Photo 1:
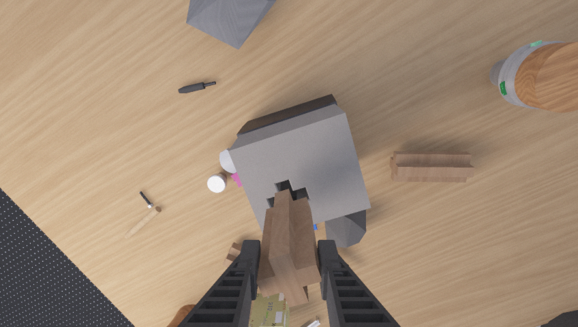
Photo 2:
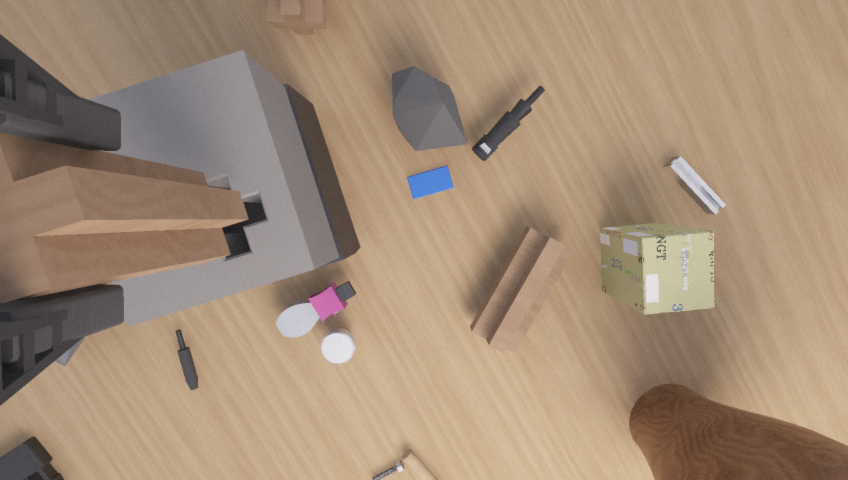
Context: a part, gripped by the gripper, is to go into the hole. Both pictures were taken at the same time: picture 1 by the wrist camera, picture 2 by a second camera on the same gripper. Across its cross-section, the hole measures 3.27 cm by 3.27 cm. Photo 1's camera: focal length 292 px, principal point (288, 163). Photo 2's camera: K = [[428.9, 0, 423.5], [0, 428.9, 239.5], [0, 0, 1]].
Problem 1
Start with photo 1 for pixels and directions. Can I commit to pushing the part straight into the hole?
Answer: Yes. It's lined up and straight, so push it straight in.
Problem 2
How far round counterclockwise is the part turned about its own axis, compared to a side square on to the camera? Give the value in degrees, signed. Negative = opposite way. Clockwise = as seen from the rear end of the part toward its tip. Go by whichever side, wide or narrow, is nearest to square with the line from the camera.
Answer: +18
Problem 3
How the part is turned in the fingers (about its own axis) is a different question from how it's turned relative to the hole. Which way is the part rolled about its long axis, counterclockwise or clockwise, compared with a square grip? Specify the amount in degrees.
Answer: 18° counterclockwise
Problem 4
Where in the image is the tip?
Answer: (288, 209)
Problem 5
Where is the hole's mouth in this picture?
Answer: (288, 199)
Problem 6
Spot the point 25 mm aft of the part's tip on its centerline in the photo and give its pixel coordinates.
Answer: (288, 226)
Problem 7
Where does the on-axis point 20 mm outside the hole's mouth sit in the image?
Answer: (288, 210)
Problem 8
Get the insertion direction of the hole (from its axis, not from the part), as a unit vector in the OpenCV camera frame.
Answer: [0.00, -0.32, 0.95]
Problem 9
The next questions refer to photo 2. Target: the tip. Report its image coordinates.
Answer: (203, 218)
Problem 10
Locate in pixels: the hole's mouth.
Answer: (224, 217)
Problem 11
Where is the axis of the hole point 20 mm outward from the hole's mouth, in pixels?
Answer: (199, 218)
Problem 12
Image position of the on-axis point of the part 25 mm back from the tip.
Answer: (163, 217)
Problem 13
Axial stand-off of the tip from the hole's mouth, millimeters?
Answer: 17.4 mm
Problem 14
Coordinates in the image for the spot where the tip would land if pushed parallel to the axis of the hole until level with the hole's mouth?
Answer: (224, 217)
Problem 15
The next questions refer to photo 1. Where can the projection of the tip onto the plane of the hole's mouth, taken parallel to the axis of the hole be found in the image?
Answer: (288, 199)
